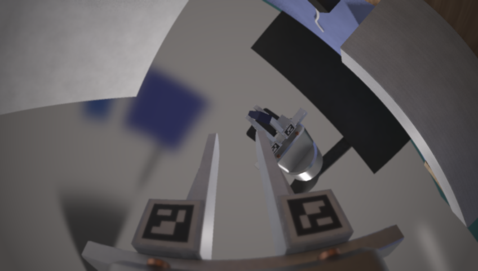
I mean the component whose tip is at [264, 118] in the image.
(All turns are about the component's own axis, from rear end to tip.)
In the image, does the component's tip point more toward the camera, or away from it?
toward
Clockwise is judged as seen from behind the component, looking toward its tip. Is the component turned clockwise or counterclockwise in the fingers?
clockwise
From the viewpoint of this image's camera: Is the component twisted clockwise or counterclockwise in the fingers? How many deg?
counterclockwise, 19°
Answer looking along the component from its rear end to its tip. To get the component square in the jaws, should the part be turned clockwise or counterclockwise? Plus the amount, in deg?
counterclockwise, 19°
